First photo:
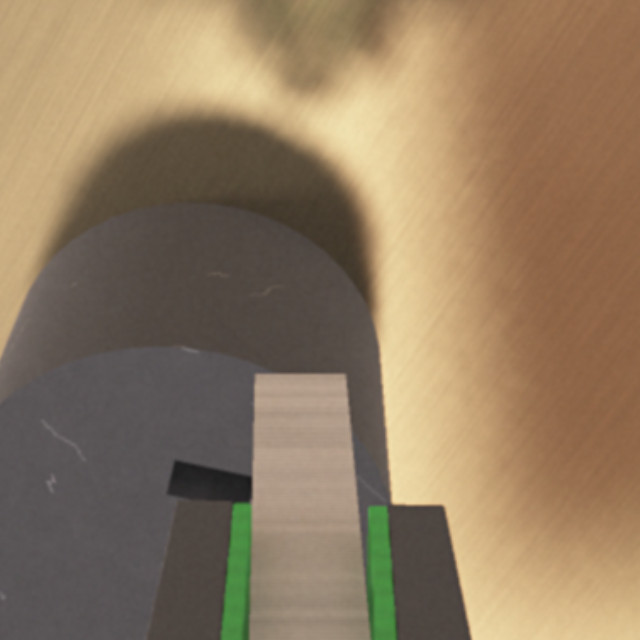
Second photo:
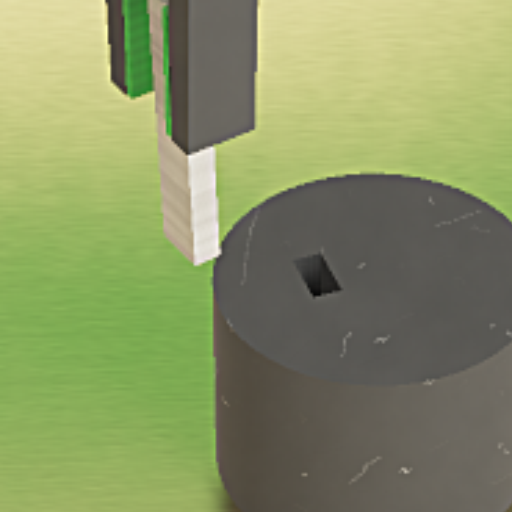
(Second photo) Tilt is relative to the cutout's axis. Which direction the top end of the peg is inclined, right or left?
It is inclined to the left.
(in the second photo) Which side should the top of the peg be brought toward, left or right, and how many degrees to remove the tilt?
Right, 2°
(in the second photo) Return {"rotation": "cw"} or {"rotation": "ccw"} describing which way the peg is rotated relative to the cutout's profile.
{"rotation": "ccw"}
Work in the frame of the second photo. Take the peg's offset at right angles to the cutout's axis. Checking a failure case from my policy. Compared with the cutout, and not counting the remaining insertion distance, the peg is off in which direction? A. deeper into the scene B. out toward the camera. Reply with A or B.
B
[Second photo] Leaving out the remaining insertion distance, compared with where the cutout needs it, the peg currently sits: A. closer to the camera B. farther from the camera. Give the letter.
A
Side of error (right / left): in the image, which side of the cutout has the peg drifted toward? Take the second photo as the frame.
Left
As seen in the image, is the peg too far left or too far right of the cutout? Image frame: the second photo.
Too far left
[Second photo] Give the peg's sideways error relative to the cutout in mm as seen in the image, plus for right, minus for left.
-21.4 mm
